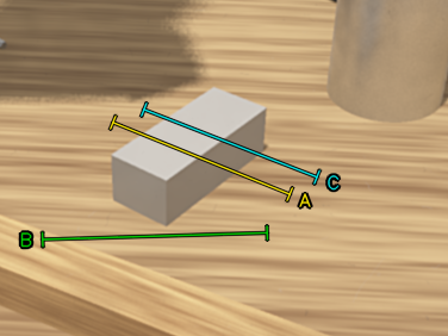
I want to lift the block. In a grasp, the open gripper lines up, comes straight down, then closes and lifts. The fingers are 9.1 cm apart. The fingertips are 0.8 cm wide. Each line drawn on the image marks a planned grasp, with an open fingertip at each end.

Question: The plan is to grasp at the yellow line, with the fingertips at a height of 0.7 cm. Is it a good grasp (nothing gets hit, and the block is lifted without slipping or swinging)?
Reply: Yes
